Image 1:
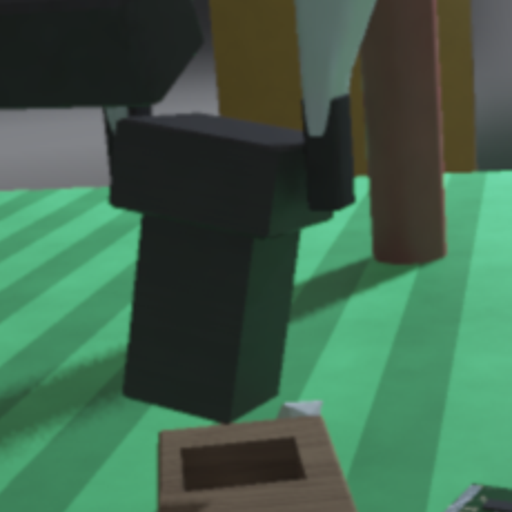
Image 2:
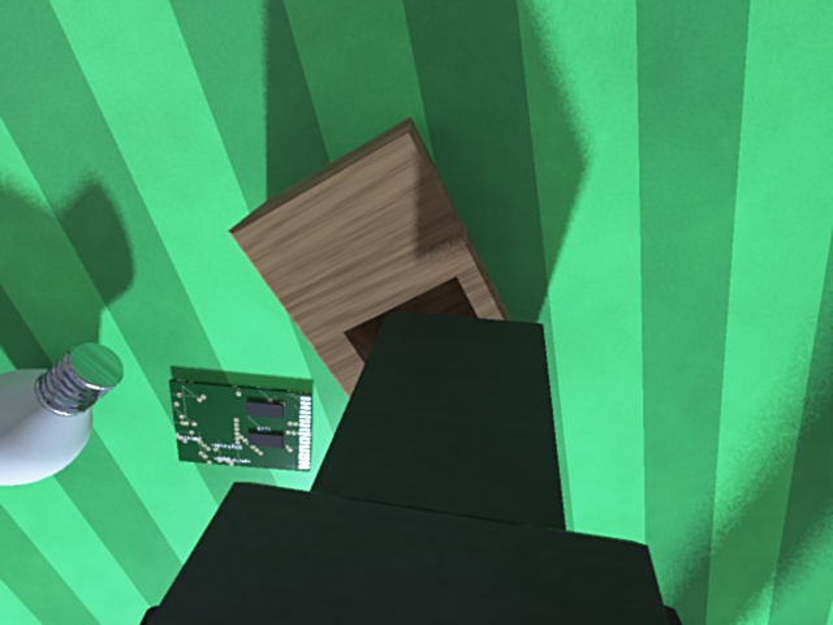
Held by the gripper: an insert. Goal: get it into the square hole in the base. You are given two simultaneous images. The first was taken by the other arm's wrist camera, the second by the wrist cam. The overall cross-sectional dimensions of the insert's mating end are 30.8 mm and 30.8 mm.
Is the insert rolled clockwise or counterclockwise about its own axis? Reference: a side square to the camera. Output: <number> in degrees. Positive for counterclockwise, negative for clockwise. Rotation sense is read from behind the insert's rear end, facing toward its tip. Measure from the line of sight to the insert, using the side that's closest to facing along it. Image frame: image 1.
-24
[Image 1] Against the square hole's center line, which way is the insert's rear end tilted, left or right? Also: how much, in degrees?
Right, 12°
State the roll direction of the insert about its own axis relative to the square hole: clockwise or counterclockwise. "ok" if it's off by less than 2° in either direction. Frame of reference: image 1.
Clockwise
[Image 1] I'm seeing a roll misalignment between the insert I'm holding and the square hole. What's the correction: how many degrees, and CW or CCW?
28° CCW
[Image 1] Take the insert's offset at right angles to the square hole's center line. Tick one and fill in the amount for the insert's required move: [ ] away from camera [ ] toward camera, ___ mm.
Away from camera, 3 mm
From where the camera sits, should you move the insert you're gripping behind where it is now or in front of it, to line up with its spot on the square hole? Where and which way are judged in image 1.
Behind
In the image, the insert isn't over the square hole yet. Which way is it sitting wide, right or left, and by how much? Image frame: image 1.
Left, 9 mm
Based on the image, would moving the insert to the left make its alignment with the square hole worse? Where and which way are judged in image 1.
Yes
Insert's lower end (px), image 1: (201, 398)
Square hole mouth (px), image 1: (240, 463)
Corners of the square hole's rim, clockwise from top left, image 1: (180, 448), (294, 436), (307, 479), (181, 492)
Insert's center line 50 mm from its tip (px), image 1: (224, 211)
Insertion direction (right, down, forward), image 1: [0.07, 0.96, 0.26]
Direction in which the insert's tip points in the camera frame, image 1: [-0.14, 0.96, 0.24]
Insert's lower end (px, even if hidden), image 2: (460, 374)
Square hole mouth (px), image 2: (428, 354)
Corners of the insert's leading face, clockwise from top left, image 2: (394, 312), (536, 324), (520, 430), (397, 415)
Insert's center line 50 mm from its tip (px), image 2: (425, 617)
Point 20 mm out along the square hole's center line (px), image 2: (430, 400)
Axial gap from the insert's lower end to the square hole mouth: 20 mm
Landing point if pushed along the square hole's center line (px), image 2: (453, 330)
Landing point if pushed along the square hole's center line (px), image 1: (208, 470)
